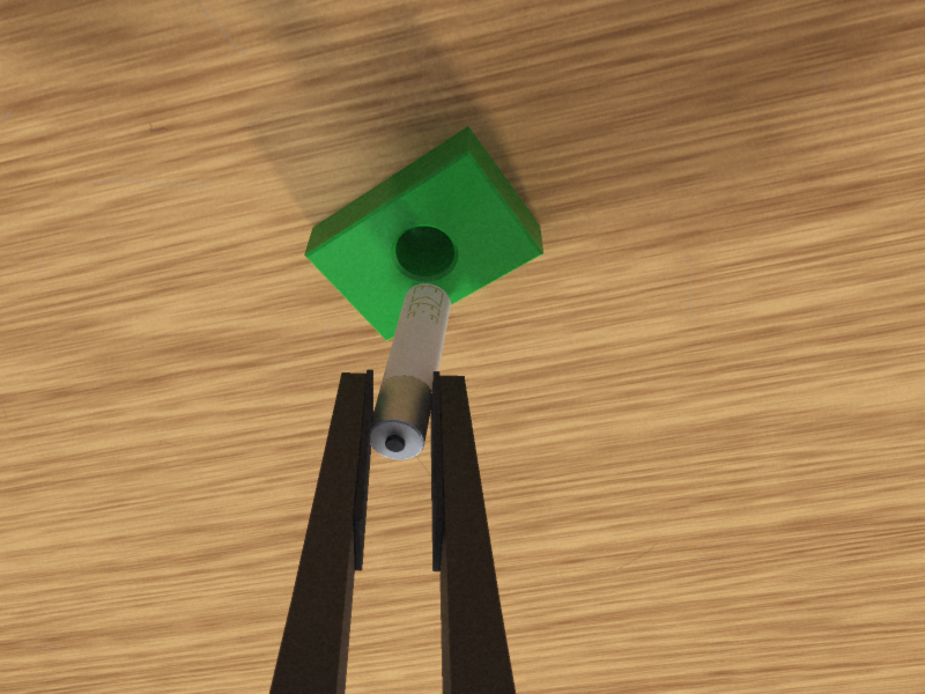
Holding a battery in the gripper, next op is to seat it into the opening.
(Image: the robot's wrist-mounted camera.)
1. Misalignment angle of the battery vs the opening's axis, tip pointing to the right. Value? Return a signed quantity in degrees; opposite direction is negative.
5

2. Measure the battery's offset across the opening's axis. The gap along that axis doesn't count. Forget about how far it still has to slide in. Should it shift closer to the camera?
Yes

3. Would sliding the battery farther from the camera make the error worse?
Yes
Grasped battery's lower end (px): (427, 302)
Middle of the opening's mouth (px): (424, 253)
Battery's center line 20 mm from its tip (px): (414, 357)
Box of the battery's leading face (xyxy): [405, 283, 450, 320]
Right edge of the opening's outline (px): (454, 256)
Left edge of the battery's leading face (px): (405, 298)
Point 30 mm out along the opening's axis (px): (417, 336)
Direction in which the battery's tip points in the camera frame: [0.10, -0.62, 0.78]
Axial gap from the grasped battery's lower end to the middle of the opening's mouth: 0.6 cm
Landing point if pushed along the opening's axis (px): (429, 285)
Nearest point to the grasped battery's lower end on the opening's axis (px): (423, 270)
